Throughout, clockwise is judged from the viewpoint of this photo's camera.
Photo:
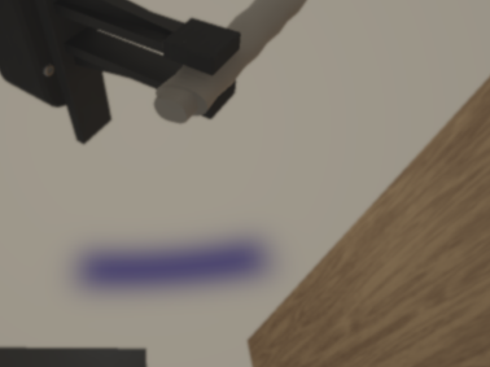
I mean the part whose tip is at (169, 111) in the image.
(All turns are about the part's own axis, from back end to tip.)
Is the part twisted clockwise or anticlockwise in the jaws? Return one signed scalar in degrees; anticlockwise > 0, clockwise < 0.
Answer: 15
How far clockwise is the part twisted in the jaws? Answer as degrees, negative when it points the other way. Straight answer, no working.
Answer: -15
